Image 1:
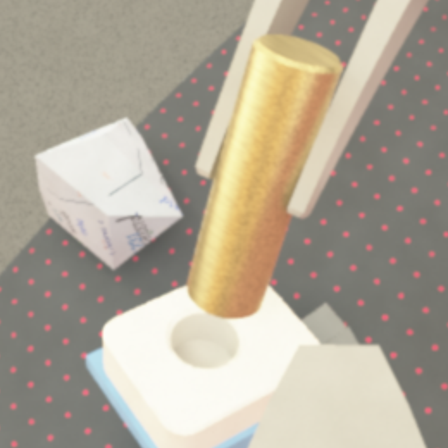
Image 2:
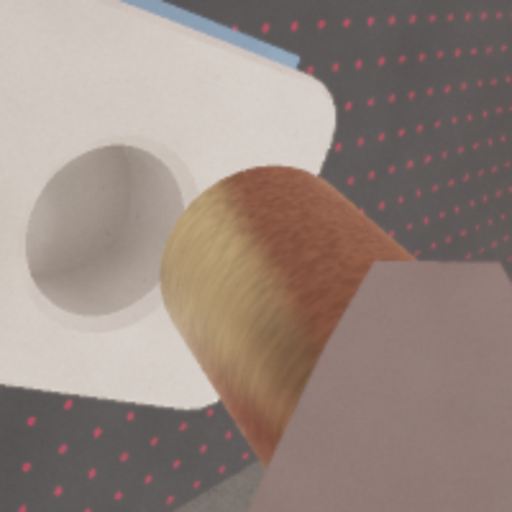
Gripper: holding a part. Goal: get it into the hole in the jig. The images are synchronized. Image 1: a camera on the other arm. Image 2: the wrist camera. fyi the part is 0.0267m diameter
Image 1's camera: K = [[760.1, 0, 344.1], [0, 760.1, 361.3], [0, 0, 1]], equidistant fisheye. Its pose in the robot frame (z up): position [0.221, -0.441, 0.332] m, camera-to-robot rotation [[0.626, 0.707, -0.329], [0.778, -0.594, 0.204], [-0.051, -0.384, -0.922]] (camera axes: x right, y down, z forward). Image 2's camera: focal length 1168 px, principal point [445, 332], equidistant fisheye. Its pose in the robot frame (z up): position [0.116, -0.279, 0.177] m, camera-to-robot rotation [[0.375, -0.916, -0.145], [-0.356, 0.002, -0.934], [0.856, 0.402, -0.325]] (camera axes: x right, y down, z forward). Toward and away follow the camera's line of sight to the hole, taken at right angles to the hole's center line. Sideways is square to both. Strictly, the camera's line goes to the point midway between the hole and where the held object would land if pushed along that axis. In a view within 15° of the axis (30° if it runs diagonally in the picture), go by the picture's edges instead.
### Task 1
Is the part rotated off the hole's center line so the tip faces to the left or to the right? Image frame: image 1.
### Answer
left

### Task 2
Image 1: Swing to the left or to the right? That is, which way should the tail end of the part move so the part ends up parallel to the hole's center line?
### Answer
left

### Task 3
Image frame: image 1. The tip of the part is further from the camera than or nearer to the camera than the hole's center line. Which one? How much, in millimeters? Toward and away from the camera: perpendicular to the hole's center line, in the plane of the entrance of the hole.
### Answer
7 mm nearer

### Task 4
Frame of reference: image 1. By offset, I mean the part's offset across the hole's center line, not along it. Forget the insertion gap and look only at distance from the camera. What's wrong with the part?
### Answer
Too close to the camera.

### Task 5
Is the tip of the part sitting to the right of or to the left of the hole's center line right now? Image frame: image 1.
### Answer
right

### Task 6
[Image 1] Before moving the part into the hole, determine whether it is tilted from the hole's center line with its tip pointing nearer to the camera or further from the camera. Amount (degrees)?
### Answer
13 deg nearer
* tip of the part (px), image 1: [223, 296]
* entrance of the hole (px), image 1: [205, 336]
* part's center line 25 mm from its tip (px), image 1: [241, 236]
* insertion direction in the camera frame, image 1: [-0.24, 0.58, 0.78]
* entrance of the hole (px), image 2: [113, 236]
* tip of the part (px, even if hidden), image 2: [258, 261]
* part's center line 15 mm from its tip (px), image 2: [301, 312]
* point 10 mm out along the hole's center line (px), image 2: [145, 258]
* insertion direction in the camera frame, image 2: [-0.66, -0.37, 0.65]
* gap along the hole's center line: 33 mm
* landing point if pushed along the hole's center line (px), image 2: [138, 189]
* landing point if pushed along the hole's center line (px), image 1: [213, 352]
